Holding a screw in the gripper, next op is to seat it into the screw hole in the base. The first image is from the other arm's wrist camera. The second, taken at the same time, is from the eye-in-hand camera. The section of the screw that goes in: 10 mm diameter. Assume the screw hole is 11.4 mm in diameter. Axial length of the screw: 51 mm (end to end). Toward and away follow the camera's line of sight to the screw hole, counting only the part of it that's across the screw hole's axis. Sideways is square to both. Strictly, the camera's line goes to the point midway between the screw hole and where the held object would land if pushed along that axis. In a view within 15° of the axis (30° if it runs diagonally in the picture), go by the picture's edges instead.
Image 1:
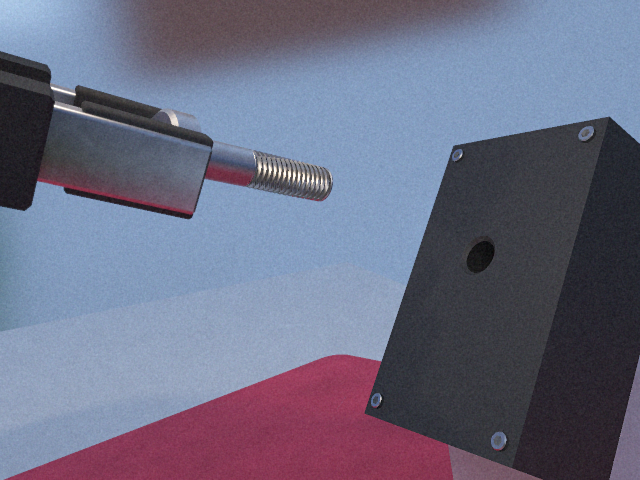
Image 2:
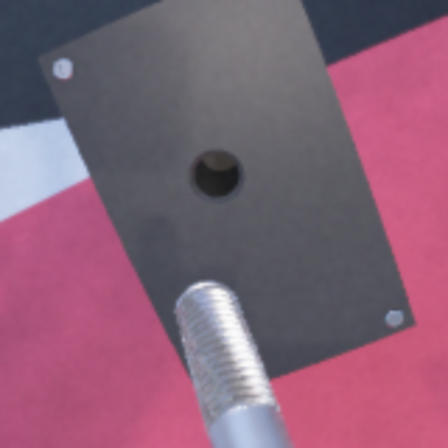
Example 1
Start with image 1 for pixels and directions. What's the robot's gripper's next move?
Tilt the screw's tail end 13 degrees up in the image and 14 degrees away from the camera, pivoting on its tip. Shift the screw 5.5 mm up in the image. Then guide it straight in.
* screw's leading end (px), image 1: (322,184)
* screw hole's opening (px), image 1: (477,255)
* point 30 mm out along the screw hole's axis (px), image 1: (413,216)
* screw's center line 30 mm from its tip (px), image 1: (231,164)
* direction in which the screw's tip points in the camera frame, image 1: [0.77, 0.11, 0.63]
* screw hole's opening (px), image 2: (216,177)
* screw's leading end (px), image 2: (205,305)
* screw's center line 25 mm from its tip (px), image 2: (244,424)
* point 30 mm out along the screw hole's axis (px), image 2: (211,212)
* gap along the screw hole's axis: 62.3 mm
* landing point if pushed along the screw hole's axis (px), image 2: (217,198)
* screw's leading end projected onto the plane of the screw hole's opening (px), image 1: (468,269)
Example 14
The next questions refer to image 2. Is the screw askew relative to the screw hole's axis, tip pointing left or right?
left
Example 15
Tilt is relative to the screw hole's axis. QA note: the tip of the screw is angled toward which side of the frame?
Left
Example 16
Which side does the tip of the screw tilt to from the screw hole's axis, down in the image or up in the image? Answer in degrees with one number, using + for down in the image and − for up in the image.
-13
